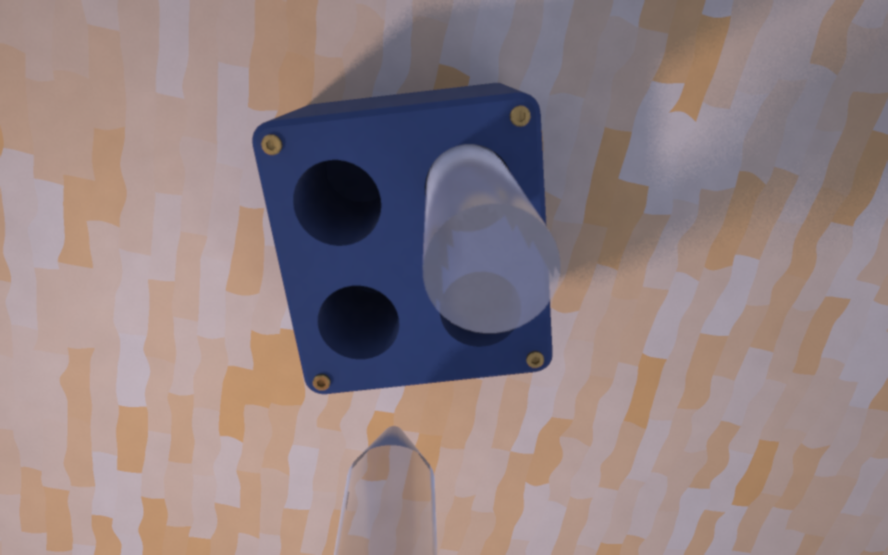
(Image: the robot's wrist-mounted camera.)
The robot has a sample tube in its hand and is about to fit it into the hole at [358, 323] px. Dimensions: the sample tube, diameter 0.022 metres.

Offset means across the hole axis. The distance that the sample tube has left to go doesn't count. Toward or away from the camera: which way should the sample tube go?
Toward the camera

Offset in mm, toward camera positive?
-27.5 mm

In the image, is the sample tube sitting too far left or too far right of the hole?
Right
